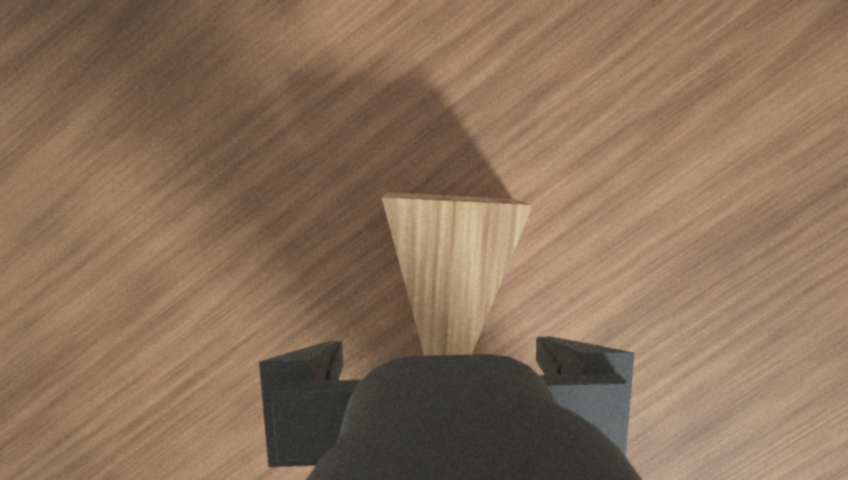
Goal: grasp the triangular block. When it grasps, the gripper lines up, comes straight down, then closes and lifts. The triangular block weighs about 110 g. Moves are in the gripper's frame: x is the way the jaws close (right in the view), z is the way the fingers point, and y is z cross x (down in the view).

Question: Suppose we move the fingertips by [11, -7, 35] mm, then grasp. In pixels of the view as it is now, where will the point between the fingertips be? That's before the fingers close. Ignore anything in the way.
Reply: [457, 305]

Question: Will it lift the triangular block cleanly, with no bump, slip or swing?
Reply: No
